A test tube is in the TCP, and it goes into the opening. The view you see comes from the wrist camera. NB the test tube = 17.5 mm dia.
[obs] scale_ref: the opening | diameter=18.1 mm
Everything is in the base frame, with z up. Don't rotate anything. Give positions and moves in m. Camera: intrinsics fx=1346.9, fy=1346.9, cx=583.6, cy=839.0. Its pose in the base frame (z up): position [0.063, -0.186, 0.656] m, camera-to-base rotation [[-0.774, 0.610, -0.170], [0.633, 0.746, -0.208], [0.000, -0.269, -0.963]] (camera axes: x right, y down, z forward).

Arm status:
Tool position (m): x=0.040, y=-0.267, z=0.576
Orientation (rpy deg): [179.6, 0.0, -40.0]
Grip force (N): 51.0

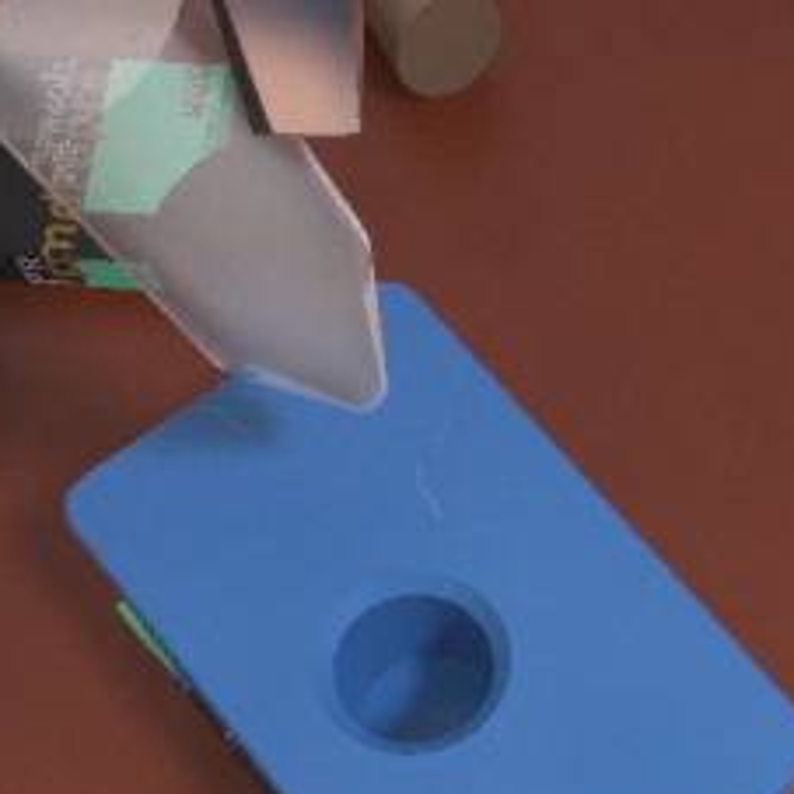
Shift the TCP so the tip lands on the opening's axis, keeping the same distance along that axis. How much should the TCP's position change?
x=0.010, y=0.015, z=0.000
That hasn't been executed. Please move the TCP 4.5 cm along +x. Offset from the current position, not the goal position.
x=0.045, y=0.000, z=0.000
